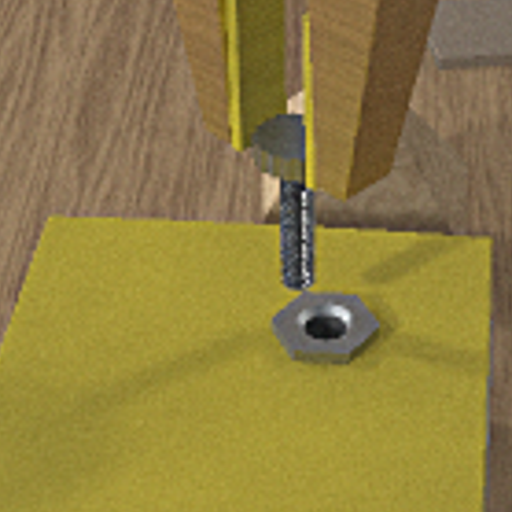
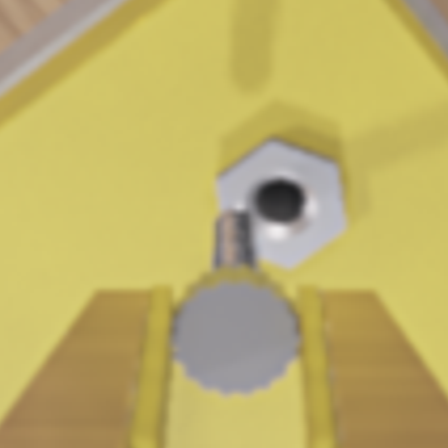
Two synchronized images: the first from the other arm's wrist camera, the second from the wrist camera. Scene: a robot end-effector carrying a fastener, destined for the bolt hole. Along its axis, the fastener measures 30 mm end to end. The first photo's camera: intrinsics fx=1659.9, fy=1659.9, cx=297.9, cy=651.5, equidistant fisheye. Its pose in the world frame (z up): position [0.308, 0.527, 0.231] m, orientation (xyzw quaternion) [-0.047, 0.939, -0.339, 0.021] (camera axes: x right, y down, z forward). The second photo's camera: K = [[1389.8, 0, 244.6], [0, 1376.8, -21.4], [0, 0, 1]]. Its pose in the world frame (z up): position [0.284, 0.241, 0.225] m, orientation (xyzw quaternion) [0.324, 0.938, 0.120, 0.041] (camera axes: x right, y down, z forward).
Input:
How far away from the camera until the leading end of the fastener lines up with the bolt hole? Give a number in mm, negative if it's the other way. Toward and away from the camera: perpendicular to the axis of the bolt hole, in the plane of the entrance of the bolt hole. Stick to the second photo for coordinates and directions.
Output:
0

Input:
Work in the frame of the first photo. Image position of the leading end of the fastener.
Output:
[298, 280]

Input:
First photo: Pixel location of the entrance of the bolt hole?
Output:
[325, 321]

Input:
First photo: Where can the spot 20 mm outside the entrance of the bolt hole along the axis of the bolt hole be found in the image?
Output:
[325, 227]

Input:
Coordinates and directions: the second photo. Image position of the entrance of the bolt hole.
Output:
[281, 205]

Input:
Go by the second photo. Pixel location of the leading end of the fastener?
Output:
[235, 226]

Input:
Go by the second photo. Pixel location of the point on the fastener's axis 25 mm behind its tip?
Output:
[235, 319]

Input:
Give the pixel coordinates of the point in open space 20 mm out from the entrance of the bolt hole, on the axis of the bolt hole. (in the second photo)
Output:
[285, 272]

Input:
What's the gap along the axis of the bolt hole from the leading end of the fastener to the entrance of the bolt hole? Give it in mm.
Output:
6 mm

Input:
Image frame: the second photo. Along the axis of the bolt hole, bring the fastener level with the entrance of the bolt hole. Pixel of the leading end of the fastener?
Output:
[236, 207]

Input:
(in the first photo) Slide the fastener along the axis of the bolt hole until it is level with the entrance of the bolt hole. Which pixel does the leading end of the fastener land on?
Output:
[298, 307]
